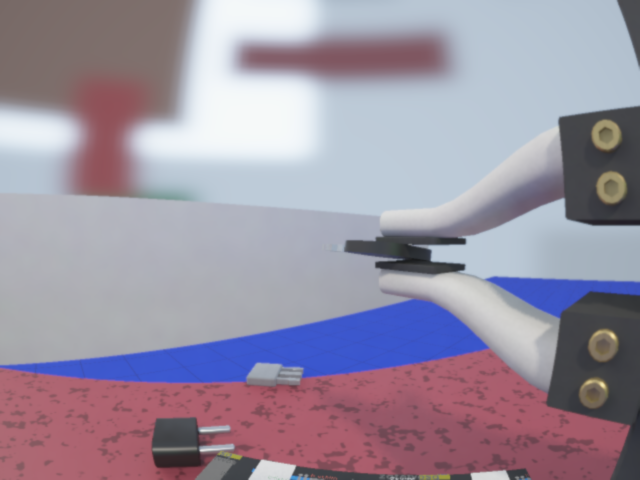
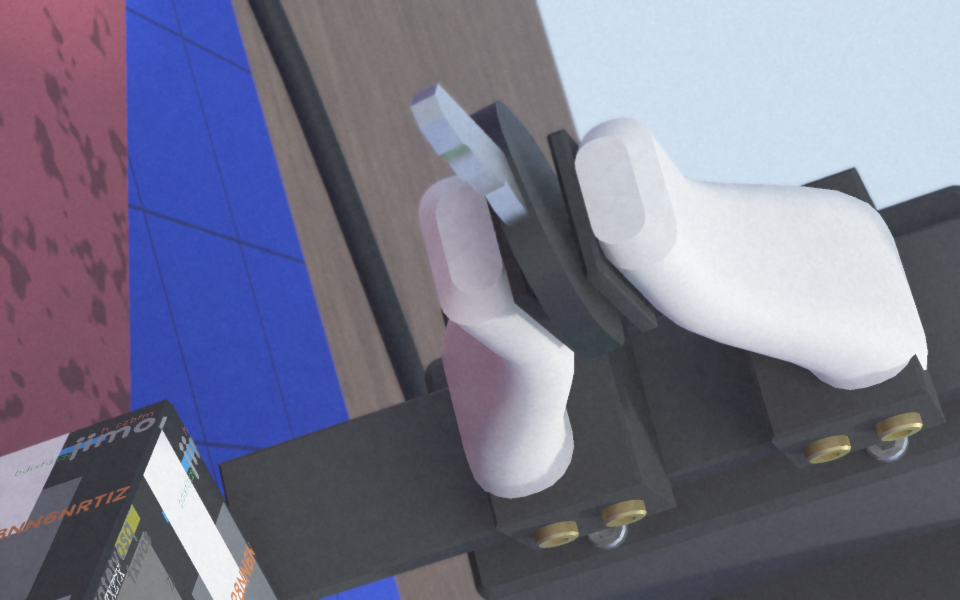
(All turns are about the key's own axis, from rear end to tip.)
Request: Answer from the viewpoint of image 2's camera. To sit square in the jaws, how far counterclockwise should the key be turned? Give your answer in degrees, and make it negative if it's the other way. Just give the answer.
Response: -8
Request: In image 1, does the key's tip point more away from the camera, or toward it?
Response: Away
